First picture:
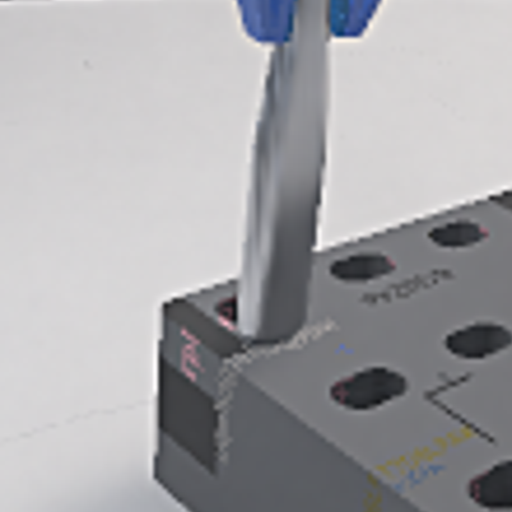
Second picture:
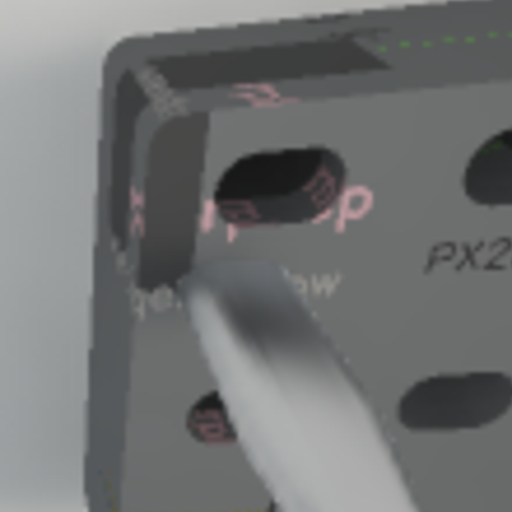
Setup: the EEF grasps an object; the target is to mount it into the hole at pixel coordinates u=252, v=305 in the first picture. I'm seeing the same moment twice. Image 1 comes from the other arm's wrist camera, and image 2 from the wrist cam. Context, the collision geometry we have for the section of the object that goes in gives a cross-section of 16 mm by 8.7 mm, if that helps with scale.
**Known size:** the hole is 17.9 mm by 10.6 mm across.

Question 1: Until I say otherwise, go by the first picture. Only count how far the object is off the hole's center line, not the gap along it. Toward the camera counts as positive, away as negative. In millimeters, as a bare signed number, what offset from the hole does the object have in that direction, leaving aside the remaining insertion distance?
13.1
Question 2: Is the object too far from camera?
No
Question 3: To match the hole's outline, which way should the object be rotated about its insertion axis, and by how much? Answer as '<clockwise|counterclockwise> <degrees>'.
counterclockwise 5
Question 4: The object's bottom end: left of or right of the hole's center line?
right
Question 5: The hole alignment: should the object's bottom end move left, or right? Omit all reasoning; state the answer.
left
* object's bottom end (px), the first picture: (270, 338)
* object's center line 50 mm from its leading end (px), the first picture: (292, 119)
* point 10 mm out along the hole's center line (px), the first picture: (255, 265)
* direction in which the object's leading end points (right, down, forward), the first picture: [-0.13, 0.84, 0.52]
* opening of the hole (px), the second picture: (279, 188)
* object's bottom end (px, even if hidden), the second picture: (228, 277)
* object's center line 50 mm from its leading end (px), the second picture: (330, 469)
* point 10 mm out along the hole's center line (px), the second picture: (300, 214)
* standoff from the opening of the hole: 0.2 mm
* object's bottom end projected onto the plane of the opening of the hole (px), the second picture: (228, 276)
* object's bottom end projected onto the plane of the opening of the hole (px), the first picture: (269, 339)
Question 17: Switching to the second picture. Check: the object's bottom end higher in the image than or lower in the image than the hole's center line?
lower
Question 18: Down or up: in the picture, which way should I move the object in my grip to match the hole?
up
